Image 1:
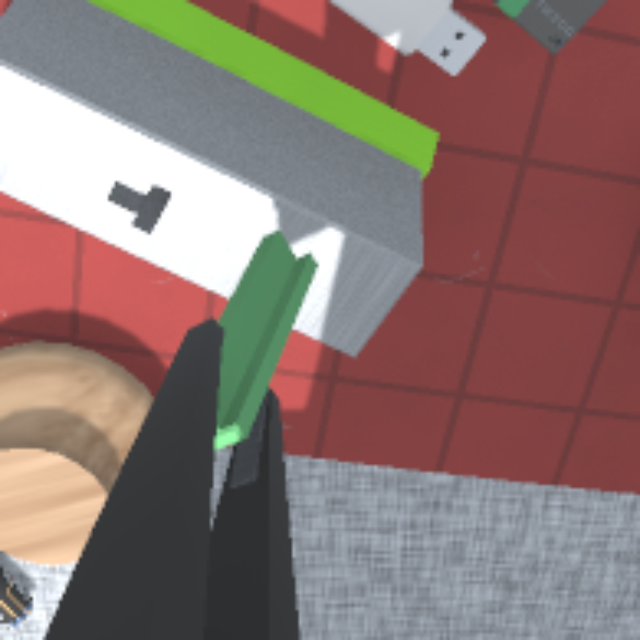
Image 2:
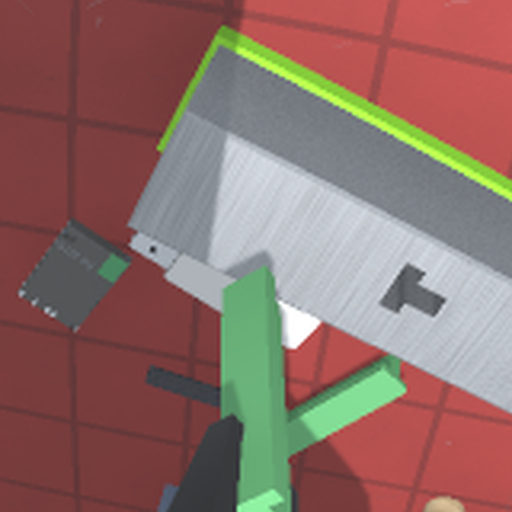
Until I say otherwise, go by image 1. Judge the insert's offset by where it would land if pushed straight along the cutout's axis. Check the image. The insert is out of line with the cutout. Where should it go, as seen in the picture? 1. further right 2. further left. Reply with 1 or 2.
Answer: 2
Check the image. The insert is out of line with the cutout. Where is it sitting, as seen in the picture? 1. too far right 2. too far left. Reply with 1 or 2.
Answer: 1
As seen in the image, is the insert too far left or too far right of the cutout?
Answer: Too far right
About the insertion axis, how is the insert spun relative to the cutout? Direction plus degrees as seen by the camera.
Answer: CW 30°
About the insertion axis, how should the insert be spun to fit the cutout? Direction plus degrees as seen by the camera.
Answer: CCW 30°
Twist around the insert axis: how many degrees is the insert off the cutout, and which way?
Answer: 30°, clockwise
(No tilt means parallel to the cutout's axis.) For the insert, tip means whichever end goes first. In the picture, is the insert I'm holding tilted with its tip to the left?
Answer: No
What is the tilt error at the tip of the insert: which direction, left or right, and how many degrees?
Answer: Right, 9°
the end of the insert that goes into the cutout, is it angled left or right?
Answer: right
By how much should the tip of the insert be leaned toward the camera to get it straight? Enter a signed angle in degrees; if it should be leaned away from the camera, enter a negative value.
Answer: 5°
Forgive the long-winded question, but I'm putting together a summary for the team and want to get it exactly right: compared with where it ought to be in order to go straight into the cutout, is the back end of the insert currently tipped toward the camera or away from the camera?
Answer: Toward
